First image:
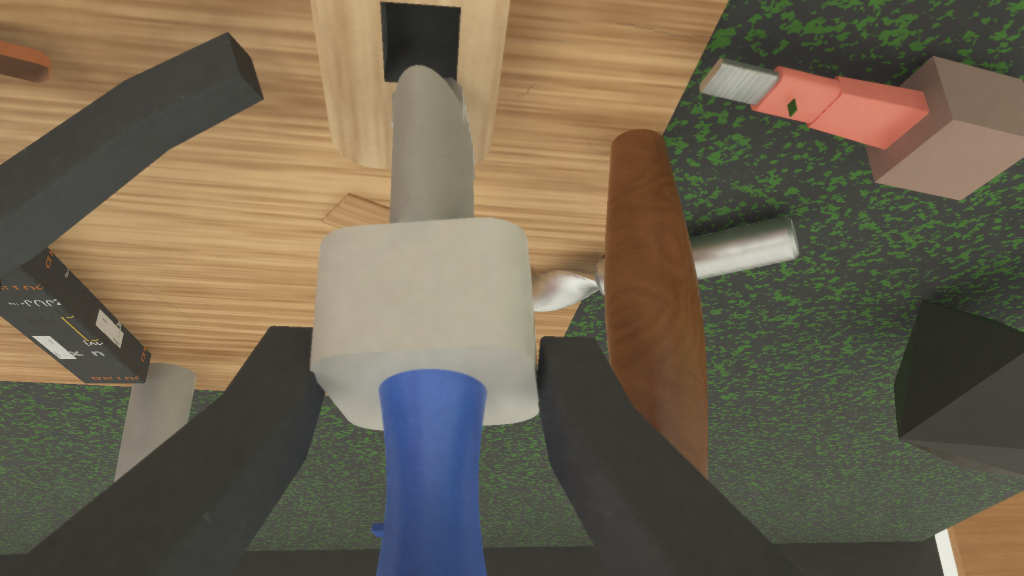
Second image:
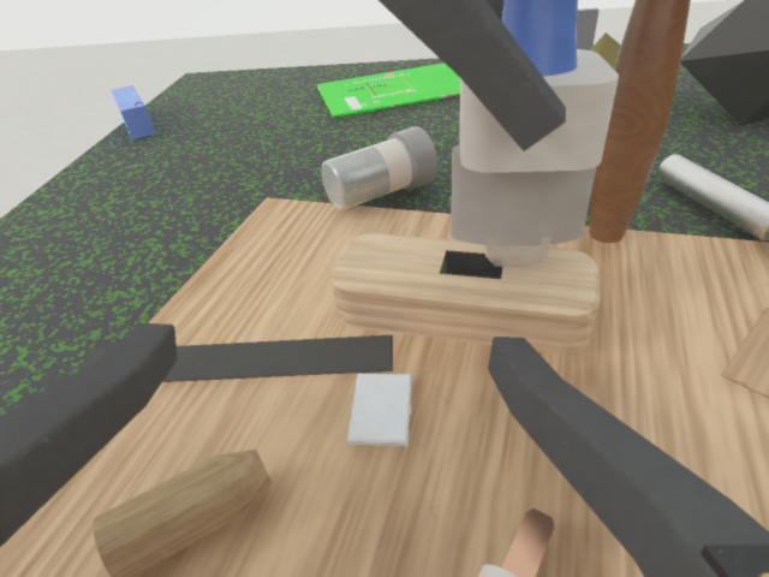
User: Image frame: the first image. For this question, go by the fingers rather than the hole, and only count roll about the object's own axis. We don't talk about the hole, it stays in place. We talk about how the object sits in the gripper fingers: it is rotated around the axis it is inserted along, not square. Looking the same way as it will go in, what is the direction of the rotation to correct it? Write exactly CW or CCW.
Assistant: CW
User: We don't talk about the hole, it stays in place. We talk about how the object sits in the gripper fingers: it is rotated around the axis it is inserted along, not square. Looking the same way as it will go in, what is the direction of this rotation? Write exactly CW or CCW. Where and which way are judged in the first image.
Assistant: CCW
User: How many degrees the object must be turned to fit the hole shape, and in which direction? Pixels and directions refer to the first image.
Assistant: 10° clockwise
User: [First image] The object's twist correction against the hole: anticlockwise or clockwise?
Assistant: The twist correction is clockwise.
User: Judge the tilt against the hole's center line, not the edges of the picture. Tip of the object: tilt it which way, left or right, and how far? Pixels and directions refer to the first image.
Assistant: 2° to the right
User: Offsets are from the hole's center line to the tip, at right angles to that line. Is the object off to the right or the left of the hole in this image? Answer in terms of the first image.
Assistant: The right
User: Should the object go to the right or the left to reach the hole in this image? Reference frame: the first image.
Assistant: The left
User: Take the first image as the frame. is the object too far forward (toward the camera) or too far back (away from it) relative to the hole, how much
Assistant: too far back, 13.3 mm
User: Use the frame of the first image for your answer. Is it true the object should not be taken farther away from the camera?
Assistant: Yes
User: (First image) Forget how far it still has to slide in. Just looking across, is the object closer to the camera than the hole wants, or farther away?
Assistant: farther away
